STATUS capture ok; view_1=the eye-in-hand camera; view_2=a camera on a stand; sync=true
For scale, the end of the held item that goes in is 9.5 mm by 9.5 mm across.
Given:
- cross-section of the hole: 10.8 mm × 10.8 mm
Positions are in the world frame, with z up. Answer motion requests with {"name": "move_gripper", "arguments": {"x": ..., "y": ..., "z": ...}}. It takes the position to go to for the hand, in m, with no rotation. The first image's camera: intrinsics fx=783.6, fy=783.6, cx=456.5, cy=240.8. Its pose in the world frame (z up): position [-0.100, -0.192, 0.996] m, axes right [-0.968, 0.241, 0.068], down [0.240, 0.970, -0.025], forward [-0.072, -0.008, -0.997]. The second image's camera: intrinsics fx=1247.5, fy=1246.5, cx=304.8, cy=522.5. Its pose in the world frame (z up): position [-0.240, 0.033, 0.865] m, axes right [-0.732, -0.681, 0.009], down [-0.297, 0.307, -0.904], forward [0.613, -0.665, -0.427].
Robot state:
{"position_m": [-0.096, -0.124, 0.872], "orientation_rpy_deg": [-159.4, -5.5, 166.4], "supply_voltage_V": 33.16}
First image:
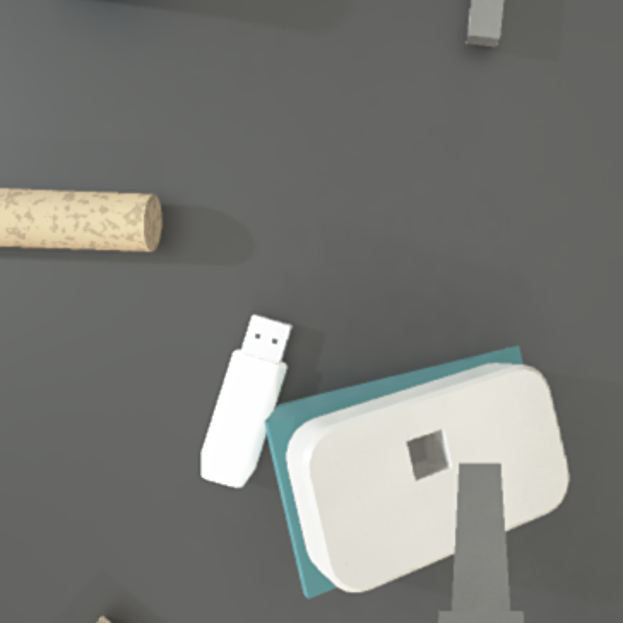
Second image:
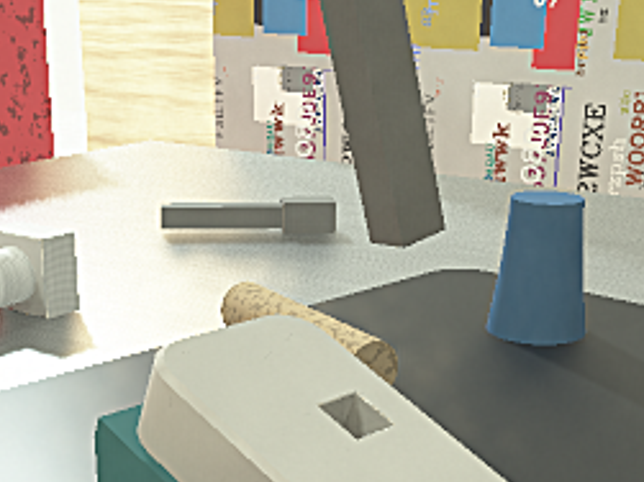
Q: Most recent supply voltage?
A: 33.16 V
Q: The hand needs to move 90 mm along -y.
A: {"name": "move_gripper", "arguments": {"x": -0.096, "y": -0.214, "z": 0.872}}
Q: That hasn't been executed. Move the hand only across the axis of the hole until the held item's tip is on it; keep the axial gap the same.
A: {"name": "move_gripper", "arguments": {"x": -0.099, "y": -0.124, "z": 0.871}}
